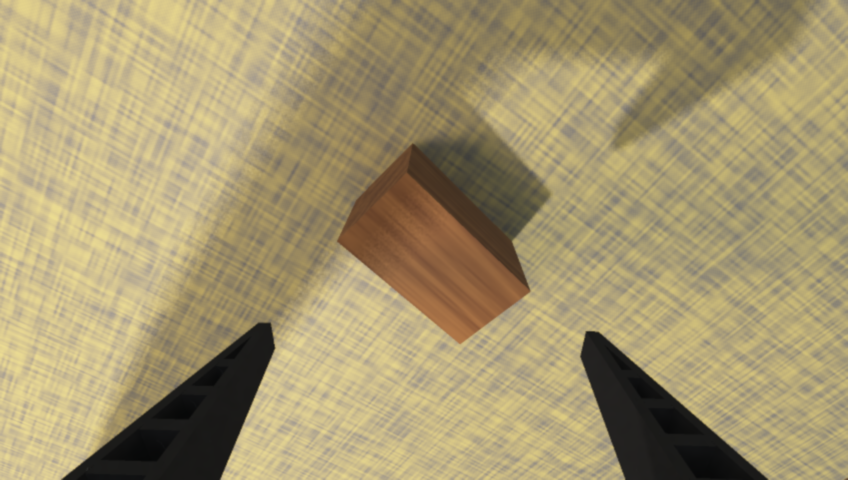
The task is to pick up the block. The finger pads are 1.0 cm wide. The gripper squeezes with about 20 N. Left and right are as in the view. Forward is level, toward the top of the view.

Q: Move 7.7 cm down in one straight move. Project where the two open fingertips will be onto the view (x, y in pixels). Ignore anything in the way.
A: [327, 234] and [532, 239]

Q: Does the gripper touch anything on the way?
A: No
